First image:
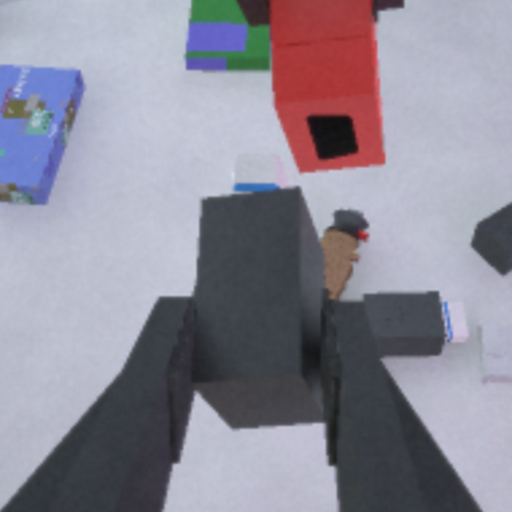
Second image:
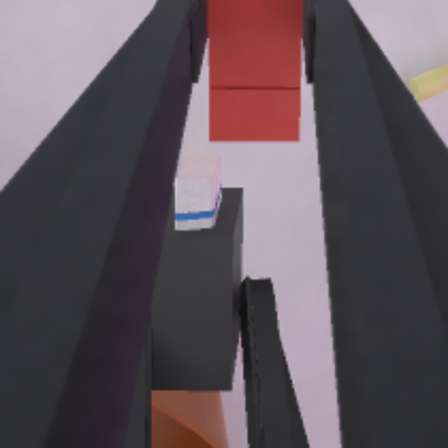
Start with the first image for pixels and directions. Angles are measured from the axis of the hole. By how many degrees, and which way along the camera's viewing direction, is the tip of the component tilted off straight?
11° away from the camera
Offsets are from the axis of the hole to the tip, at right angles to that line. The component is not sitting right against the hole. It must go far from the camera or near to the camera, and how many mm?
Far from the camera, by 4.0 mm.
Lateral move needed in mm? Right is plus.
11.8 mm
